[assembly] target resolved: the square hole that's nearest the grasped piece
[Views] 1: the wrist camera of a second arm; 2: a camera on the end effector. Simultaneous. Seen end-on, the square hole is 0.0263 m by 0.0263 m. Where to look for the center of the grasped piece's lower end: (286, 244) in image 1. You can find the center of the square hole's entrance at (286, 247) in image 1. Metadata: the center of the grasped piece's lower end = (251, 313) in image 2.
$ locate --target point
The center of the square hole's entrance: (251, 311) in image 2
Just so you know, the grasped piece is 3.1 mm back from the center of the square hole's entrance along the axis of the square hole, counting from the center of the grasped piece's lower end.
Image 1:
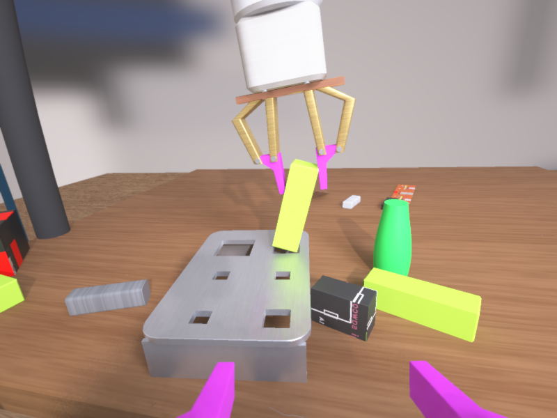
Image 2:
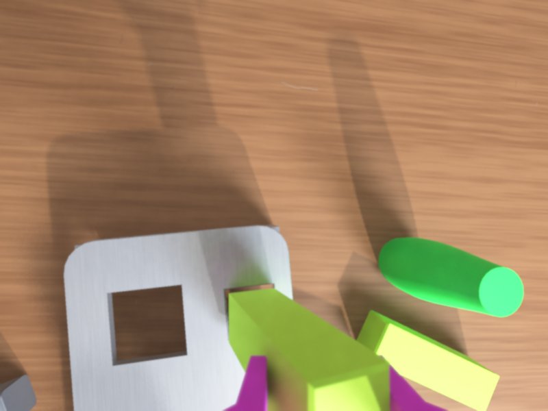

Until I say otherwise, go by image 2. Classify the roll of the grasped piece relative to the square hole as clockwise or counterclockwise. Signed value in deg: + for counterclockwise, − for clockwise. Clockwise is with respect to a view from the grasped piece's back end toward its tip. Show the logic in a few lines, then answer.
Across its tip, its midline runs from (230, 316) to (271, 311)
Matched to the square hole, that would run from (230, 318) to (271, 309)
So it's rolled about 5° clockwise
Answer: -5
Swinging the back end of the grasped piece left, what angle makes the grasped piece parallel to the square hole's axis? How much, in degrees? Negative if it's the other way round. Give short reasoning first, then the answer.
Tip at (251, 313)
50 mm back along its center line: (293, 358)
If it were straight, that would be at (257, 364)
The difference has a component of 36.5 px right
At about 2.82 px/mm, that's 36.5 / 2.82 = 12.9 mm
Its back end leans asin(12.9 / 50) = 15° that way, so its tip points left
Answer: 15
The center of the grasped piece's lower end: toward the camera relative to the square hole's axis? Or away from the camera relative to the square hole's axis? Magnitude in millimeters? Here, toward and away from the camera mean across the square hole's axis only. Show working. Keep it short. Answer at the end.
Image 2: tip at (251, 313), square hole at (251, 311)
Image 1: tip at (286, 244), square hole at (286, 247)
Let g be the gap along the axis, d the offset away from image 2's camera, and s the offset to the right in image 2
s ≈ 0.0 mm
In image 2 it looks 1.3 mm out along the axis: 0.33 g + 0.94 d = 1.3
In image 1 it looks 2.7 mm out along the axis: 0.89 g - 0.45 d - 0.02 s = 2.7
Solving: g = 3.2 mm, d = 0.3 mm
Answer: Away, 0.3 mm
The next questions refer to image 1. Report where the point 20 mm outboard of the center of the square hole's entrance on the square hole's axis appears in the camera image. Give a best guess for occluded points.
(285, 229)
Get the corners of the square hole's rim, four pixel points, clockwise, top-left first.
(274, 241), (299, 241), (298, 253), (272, 253)
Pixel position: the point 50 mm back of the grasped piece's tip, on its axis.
(297, 199)
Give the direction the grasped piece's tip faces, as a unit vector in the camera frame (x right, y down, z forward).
[-0.21, 0.91, 0.35]
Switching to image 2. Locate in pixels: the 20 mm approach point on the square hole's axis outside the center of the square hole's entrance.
(253, 326)
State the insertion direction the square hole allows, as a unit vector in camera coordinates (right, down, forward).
[-0.12, 0.02, 0.99]
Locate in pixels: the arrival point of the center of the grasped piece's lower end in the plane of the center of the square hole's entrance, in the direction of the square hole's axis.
(251, 311)
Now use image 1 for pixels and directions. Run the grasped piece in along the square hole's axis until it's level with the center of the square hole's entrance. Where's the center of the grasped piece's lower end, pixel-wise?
(286, 247)
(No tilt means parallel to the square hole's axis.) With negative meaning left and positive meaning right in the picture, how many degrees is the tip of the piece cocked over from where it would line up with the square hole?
-15°
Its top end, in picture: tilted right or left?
right
